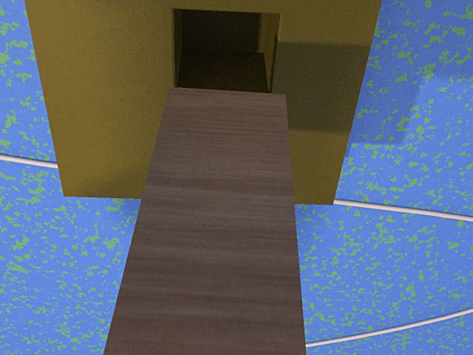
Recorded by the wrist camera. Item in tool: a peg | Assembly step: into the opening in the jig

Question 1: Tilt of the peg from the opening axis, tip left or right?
right
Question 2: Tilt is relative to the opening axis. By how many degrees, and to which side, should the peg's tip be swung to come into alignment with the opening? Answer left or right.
3 degrees, left
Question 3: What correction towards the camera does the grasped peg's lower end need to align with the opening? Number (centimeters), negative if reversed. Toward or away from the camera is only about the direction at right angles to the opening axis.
0.72
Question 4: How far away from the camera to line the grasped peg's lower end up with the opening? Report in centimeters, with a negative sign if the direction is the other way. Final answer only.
-0.72
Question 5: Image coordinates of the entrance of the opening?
(225, 60)
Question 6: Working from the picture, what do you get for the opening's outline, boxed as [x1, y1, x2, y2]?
[173, 9, 280, 105]
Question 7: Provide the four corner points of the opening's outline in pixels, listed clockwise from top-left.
(173, 9), (280, 14), (270, 105), (175, 101)
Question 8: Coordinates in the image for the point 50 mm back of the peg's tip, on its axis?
(212, 298)
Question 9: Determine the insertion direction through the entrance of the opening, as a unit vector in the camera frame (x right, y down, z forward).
[-0.02, -0.64, 0.76]
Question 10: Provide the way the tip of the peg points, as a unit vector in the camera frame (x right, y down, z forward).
[0.03, -0.64, 0.77]
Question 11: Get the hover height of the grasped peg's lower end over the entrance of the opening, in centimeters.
2.73 cm
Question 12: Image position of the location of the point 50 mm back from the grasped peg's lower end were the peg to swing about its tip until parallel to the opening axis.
(225, 299)
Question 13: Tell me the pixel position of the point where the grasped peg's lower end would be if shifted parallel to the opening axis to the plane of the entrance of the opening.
(225, 83)
